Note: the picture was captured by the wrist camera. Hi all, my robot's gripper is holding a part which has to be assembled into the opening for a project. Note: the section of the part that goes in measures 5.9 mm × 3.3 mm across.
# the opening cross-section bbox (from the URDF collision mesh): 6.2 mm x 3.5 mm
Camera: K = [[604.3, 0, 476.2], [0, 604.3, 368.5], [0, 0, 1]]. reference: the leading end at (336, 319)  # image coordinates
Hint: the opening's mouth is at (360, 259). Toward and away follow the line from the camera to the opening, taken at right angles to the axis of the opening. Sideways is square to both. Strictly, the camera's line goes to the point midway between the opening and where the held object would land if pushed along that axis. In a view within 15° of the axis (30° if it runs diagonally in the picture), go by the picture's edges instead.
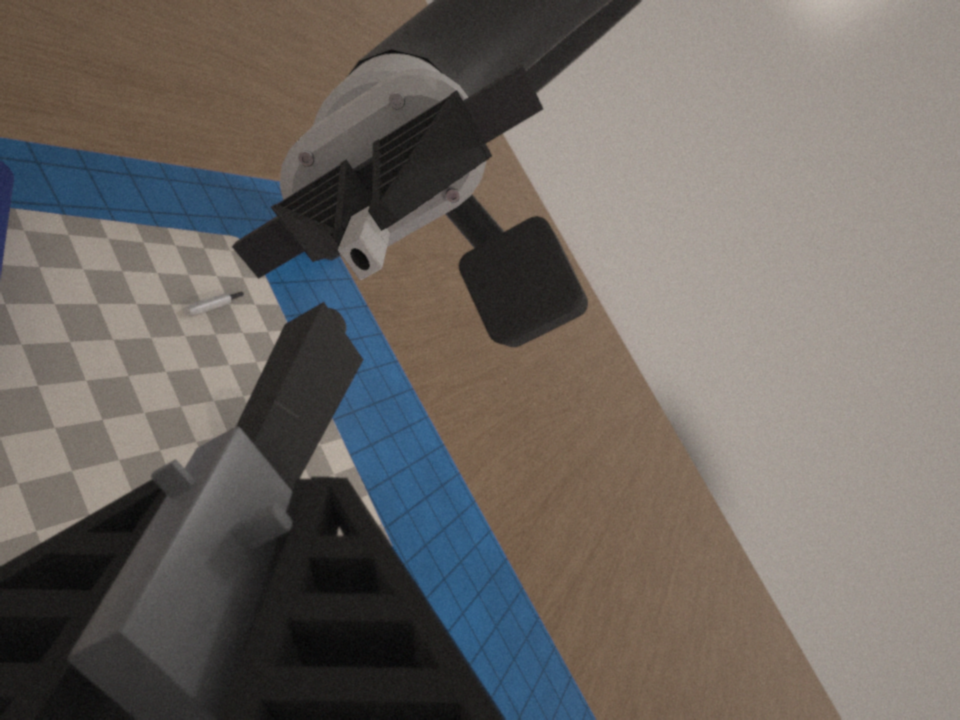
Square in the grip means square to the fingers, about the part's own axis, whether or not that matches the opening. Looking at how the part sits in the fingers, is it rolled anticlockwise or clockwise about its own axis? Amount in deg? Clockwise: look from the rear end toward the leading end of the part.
anticlockwise, 30°
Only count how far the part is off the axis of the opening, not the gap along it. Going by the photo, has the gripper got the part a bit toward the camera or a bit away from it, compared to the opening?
A bit away from the camera, 1.0 mm.
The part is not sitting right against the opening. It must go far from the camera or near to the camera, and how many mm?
Near to the camera, by 1.0 mm.
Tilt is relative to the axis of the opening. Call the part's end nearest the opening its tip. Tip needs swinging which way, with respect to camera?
Toward the camera.
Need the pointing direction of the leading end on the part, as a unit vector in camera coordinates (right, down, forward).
[-0.06, -0.38, 0.92]
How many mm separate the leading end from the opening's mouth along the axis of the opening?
28.6 mm
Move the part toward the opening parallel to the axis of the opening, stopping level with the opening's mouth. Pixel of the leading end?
(355, 261)
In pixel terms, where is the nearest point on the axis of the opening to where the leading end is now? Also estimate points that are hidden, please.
(341, 316)
